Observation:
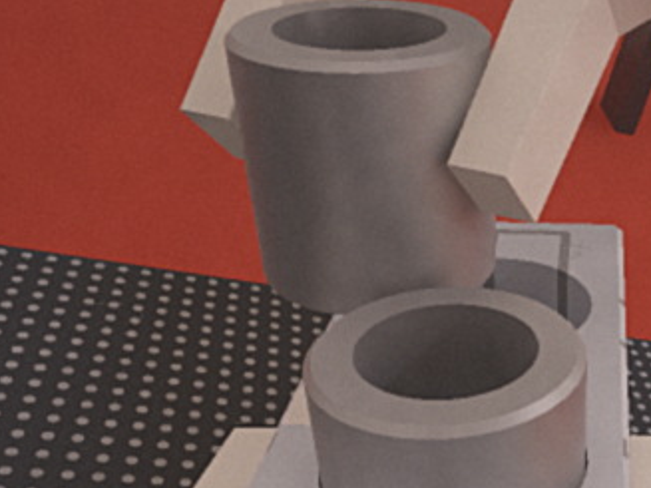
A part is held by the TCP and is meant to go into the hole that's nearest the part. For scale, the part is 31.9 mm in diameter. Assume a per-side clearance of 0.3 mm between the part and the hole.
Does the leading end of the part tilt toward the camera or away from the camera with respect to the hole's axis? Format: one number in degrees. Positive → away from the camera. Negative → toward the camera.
1

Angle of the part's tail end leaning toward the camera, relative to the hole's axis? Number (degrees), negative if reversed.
1

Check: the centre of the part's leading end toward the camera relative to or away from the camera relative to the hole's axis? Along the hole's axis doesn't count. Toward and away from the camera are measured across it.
toward

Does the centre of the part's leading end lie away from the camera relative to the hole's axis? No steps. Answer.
no

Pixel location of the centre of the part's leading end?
[382, 259]

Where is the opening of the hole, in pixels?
[490, 302]

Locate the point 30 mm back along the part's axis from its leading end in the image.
[362, 41]

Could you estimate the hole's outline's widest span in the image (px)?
206 px

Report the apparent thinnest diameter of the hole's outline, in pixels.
98 px

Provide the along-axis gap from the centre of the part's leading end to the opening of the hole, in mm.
12.8 mm

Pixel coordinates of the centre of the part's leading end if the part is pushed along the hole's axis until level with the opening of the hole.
[391, 337]

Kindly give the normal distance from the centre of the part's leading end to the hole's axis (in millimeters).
17.5 mm
